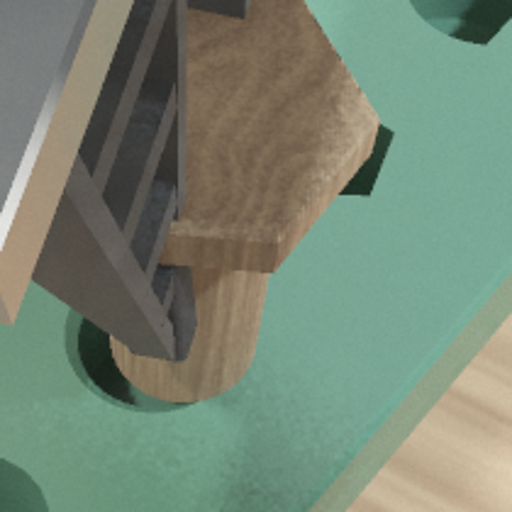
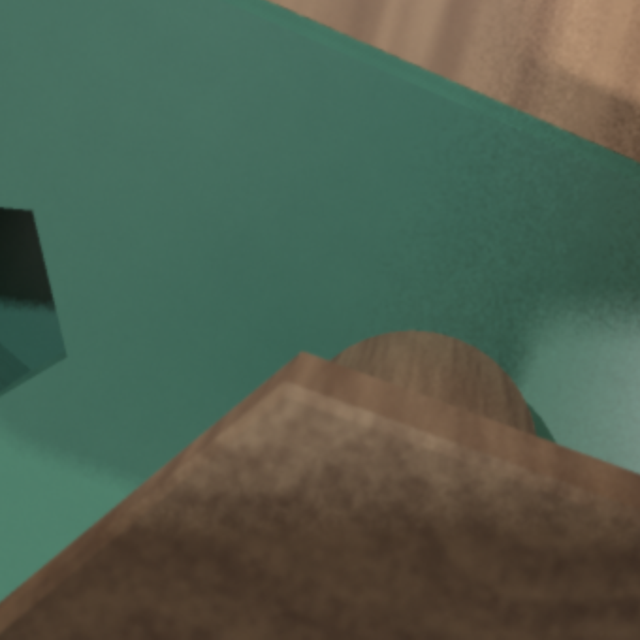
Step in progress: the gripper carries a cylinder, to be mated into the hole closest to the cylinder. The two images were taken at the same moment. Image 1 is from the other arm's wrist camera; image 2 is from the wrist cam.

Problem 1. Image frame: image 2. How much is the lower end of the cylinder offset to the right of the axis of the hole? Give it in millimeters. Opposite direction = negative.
-1.1
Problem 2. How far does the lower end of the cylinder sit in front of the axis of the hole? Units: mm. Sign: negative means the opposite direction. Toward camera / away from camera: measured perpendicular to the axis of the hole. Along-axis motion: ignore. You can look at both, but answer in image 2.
+4.7
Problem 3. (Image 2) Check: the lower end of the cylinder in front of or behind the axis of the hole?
In front
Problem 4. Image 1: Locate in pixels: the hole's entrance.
(152, 334)
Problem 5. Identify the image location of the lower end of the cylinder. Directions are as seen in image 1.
(183, 337)
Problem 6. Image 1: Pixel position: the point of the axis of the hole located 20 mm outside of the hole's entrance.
(154, 256)
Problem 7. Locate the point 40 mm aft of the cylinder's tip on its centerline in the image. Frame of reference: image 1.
(196, 161)
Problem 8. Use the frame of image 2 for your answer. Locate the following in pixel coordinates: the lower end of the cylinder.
(412, 455)
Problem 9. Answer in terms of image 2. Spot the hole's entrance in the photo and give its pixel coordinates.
(418, 507)
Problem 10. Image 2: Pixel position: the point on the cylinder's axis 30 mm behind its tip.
(390, 614)
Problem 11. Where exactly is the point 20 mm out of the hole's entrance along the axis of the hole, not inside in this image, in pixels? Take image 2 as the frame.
(408, 612)
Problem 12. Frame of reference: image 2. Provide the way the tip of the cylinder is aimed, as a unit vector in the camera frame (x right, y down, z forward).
[0.00, -0.04, 1.00]
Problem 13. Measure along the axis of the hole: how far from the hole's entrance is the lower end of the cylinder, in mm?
0.2 mm
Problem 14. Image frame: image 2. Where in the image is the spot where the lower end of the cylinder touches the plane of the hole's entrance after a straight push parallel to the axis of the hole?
(412, 454)
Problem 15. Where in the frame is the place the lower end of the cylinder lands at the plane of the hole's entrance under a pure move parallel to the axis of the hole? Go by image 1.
(183, 338)
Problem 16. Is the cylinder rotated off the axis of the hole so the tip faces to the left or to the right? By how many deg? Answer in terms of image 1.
0°
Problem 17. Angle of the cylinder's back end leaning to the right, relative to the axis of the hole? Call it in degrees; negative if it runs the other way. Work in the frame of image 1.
0
